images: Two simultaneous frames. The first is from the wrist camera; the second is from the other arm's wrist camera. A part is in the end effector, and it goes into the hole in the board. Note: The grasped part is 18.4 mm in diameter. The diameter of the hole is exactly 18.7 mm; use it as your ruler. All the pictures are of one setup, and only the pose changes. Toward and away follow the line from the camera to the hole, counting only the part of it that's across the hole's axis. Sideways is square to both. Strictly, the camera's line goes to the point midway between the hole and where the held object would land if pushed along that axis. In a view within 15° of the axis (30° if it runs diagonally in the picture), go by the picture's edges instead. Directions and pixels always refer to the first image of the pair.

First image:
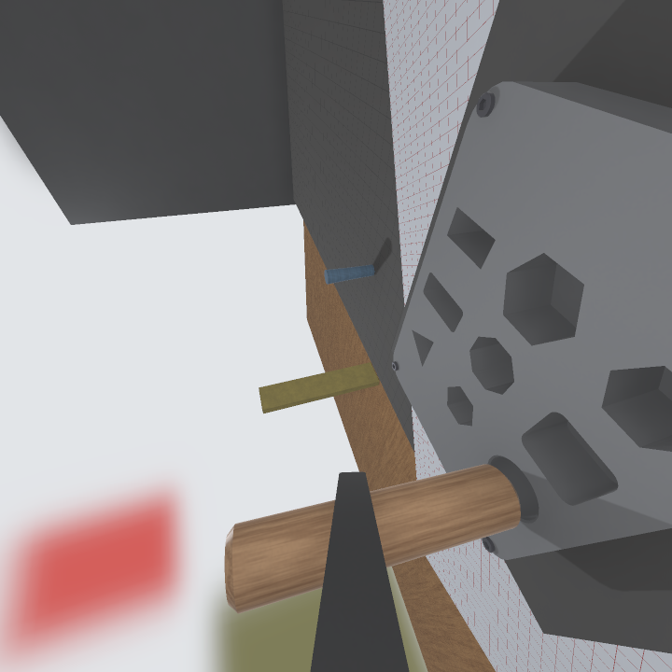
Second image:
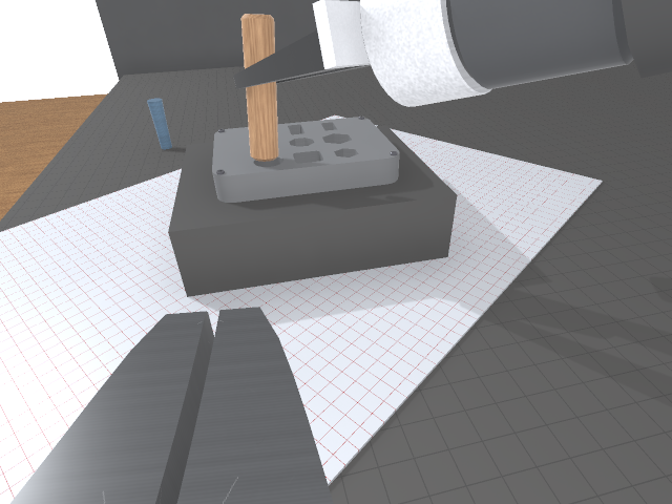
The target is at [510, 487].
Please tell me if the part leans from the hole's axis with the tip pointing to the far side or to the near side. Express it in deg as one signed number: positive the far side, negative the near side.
+4
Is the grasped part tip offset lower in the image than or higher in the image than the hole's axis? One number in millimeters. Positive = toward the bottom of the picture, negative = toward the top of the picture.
+1
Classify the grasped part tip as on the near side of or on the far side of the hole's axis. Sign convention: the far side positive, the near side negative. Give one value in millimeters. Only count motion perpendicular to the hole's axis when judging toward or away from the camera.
+2
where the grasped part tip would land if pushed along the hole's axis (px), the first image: [507, 491]

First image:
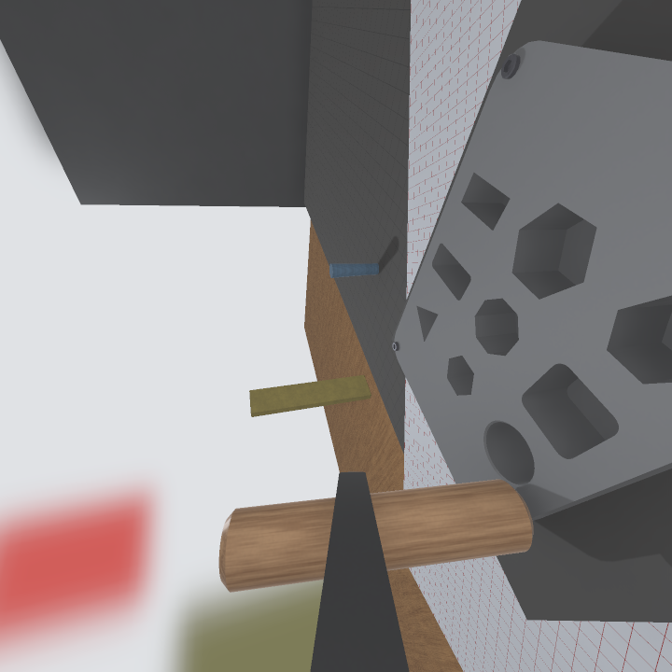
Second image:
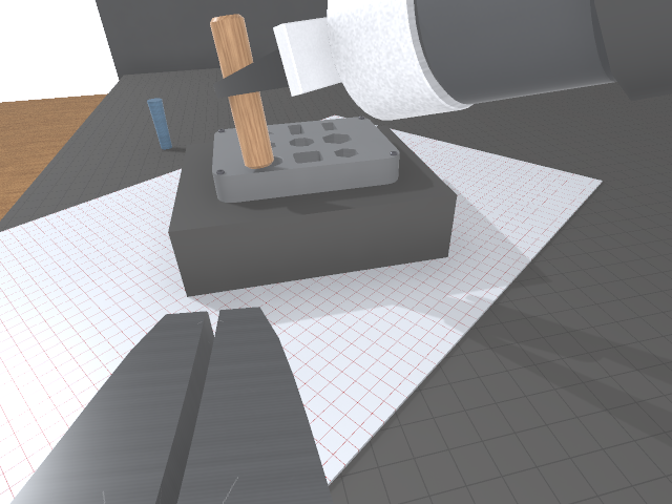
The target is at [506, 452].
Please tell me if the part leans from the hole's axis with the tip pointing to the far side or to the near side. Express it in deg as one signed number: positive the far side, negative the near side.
-6
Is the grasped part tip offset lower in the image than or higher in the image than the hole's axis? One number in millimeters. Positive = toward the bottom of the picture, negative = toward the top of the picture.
+16
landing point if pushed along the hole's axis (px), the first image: [525, 509]
